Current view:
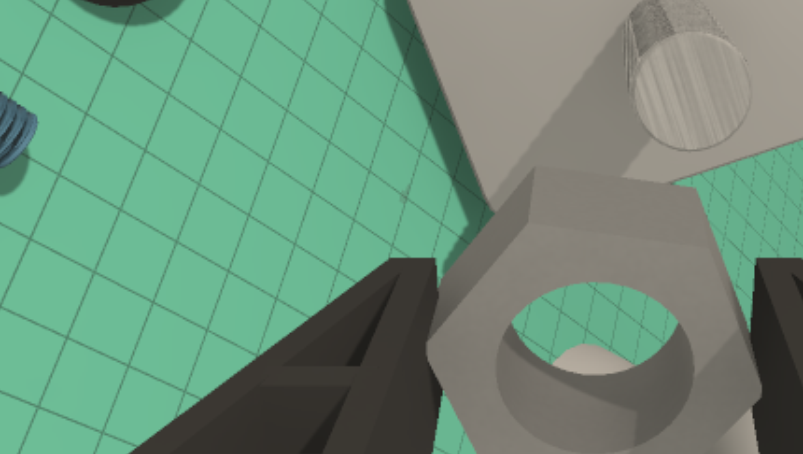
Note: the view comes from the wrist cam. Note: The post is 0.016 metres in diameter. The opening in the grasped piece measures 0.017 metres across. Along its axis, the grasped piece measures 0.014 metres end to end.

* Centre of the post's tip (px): x=692, y=93
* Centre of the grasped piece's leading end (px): x=594, y=298
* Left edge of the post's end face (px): x=635, y=93
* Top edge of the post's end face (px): x=694, y=35
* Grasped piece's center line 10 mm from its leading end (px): x=594, y=350
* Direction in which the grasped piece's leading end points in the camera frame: [0.00, -0.43, 0.90]
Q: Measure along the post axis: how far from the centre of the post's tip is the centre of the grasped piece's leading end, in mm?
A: Unclear from nearly end-on: probably 37 to 53 mm. A look from the side would settle it.
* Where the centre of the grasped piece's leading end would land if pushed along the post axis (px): x=595, y=184
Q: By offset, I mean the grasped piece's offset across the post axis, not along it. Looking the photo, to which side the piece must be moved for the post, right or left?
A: Right
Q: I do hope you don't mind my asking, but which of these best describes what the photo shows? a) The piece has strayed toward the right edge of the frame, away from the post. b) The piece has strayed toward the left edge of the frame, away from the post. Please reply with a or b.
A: b
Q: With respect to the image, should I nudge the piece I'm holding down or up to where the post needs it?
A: up
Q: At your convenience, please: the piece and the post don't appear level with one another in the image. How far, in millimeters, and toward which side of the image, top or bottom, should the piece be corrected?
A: Toward the top, 11.9 mm
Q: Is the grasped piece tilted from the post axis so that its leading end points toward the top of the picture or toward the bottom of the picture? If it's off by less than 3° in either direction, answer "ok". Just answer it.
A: Up
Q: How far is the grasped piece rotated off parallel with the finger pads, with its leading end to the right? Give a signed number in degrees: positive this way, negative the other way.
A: 0
